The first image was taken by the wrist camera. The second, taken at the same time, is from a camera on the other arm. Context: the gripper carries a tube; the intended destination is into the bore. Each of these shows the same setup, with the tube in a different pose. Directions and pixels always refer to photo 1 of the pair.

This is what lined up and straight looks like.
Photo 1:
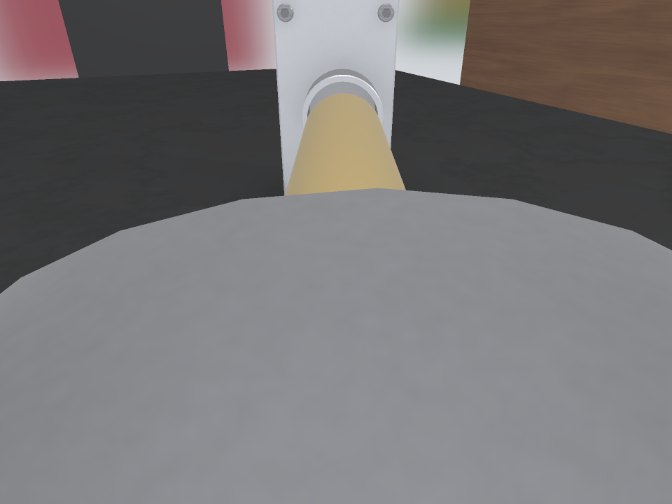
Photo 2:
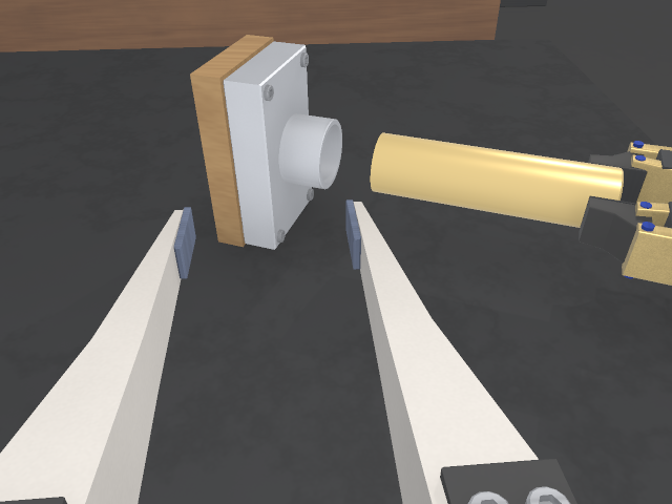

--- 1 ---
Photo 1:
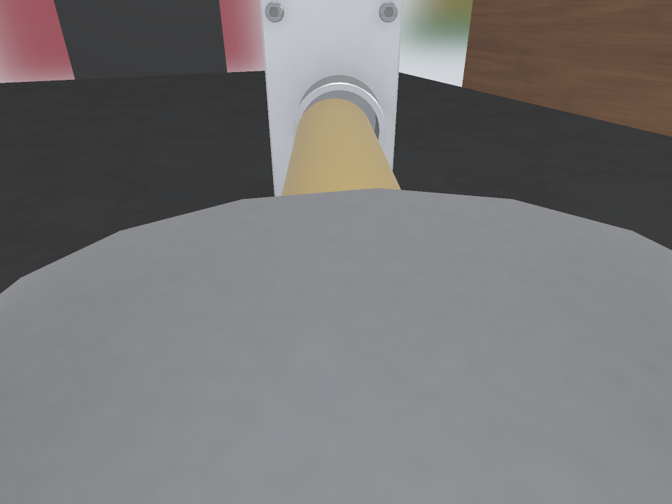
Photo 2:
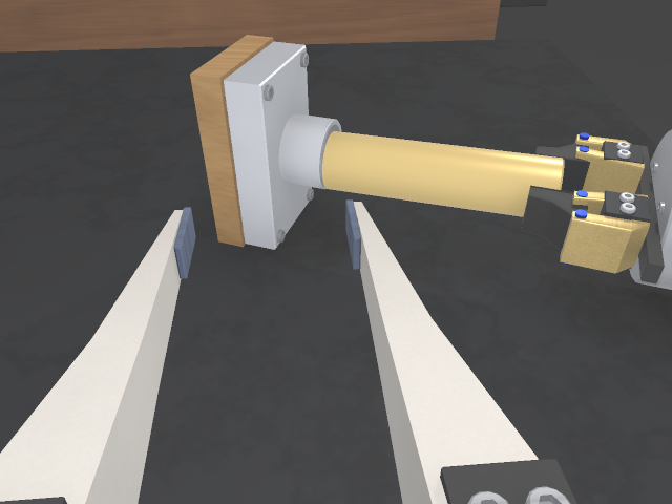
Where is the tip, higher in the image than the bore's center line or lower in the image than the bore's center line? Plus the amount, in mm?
lower, 2 mm
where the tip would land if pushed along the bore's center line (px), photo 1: [334, 137]
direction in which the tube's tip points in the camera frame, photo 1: [-0.03, -0.47, 0.88]

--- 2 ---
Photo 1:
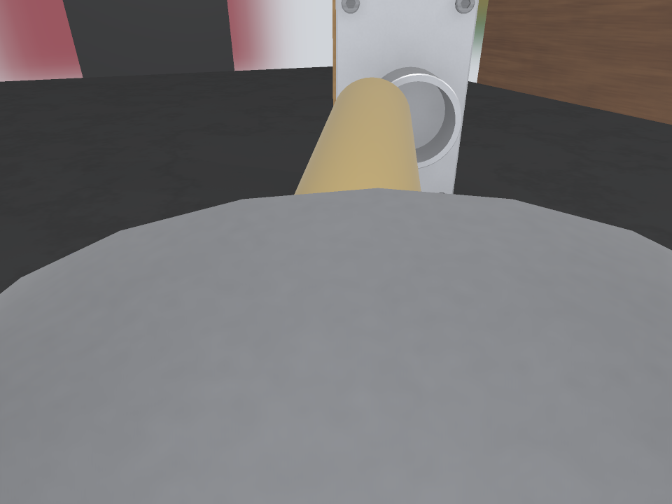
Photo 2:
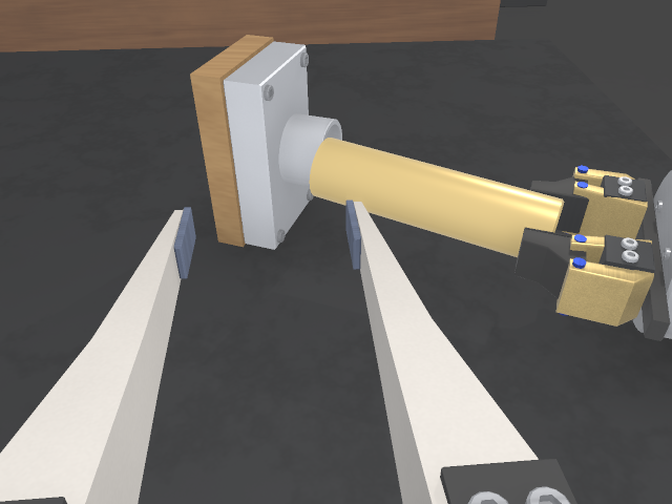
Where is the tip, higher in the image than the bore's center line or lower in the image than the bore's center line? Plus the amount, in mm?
higher, 2 mm
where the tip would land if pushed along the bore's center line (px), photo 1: [370, 117]
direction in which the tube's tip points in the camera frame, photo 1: [0.10, -0.53, 0.84]

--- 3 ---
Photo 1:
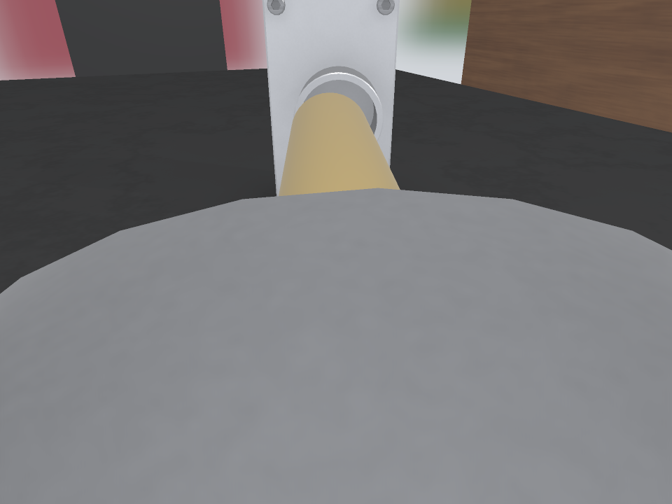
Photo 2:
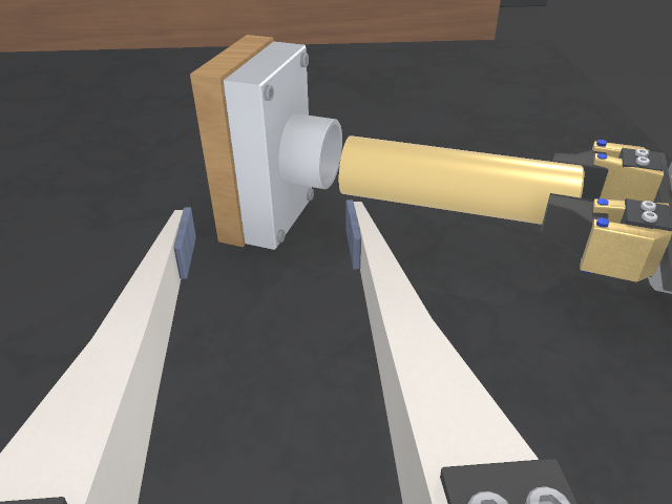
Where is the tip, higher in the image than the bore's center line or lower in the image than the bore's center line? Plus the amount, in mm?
lower, 2 mm
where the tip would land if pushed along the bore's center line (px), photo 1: [330, 127]
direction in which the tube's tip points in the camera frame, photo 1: [-0.05, -0.49, 0.87]

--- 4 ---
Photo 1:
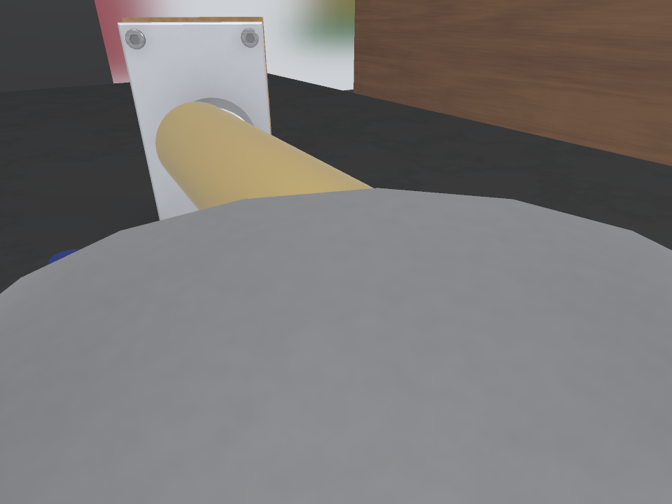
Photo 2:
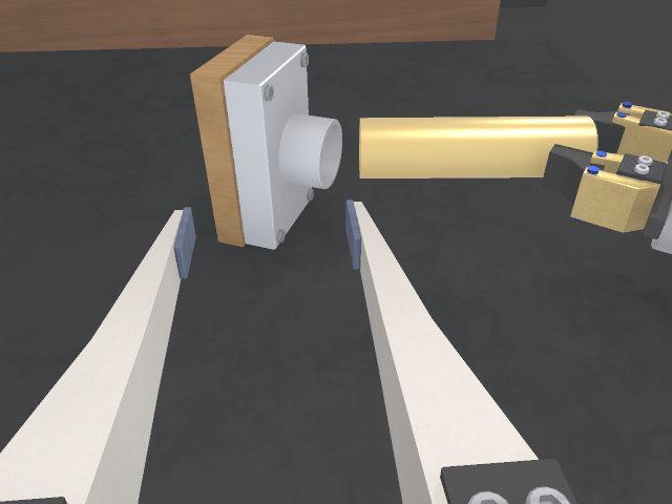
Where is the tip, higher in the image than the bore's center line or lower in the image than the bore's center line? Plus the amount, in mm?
higher, 8 mm
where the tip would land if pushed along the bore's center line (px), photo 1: [201, 133]
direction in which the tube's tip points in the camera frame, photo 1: [-0.51, -0.41, 0.75]

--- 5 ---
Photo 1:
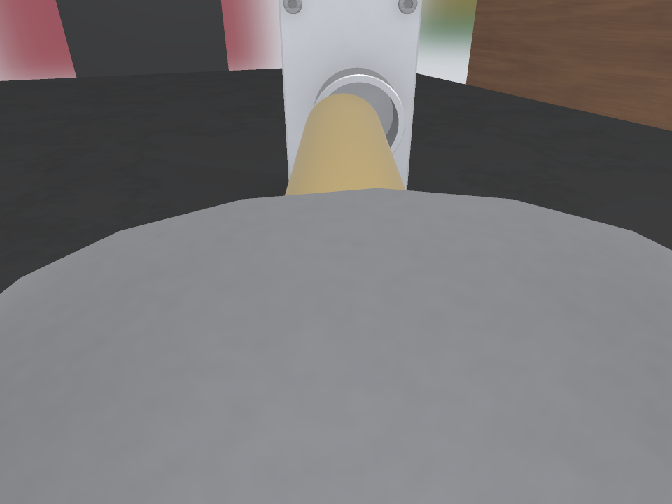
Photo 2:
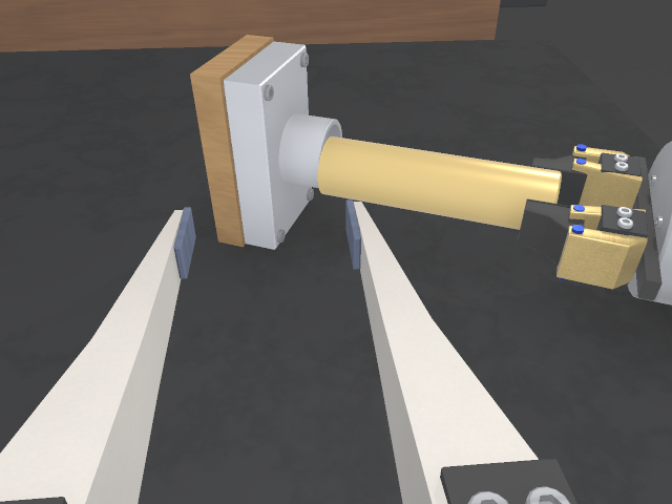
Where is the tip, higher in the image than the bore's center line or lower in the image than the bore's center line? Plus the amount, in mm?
lower, 3 mm
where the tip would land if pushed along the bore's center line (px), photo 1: [343, 133]
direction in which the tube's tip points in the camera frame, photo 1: [0.00, -0.49, 0.87]
